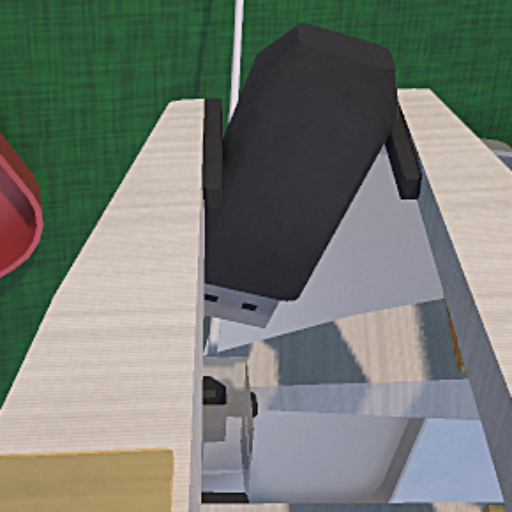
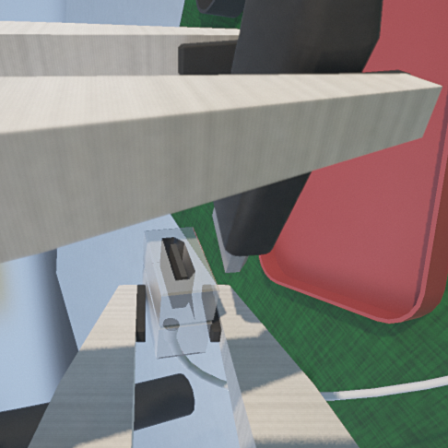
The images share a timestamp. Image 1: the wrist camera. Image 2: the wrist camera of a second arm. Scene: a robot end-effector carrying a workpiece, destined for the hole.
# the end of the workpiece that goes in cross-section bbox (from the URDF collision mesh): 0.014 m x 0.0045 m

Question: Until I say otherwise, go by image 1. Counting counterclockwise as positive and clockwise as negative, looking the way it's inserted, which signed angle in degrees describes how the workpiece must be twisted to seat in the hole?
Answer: 4°
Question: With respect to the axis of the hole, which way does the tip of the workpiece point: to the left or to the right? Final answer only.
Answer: Left
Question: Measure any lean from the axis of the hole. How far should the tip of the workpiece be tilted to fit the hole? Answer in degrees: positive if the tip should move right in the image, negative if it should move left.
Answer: +16°
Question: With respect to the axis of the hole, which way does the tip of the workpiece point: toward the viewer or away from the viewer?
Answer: Away
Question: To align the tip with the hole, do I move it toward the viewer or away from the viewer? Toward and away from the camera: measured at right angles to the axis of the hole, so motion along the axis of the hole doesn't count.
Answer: Toward
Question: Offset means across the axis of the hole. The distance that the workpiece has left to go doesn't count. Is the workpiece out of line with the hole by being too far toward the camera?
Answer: No
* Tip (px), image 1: (221, 308)
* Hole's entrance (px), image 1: (178, 391)
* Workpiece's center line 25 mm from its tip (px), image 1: (275, 194)
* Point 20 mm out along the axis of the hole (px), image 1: (178, 297)
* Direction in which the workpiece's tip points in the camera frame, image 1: [-0.31, 0.80, 0.52]
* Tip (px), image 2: (229, 242)
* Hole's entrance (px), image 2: (178, 257)
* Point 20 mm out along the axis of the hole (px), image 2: (188, 178)
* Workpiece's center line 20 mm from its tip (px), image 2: (253, 169)
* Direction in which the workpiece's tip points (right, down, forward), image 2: [0.00, 0.52, 0.85]
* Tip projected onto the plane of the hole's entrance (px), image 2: (222, 274)
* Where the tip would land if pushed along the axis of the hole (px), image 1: (219, 346)
